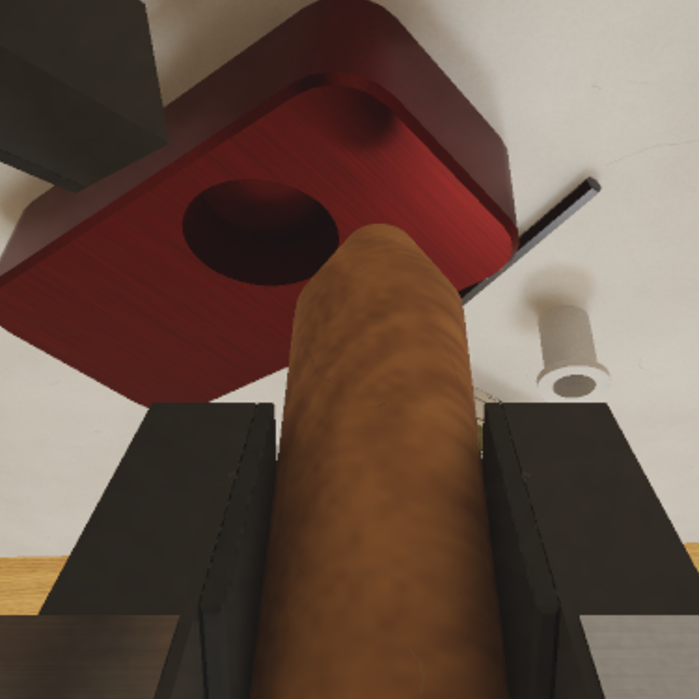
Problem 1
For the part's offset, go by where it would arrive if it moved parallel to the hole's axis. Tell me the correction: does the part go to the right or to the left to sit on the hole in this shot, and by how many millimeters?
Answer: To the left, 21 millimeters
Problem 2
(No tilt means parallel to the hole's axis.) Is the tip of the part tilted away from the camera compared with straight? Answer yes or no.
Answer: yes
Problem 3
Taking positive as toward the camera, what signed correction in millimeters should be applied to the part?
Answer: -18 mm
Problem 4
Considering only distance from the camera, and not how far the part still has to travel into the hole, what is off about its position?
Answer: It is too close to the camera
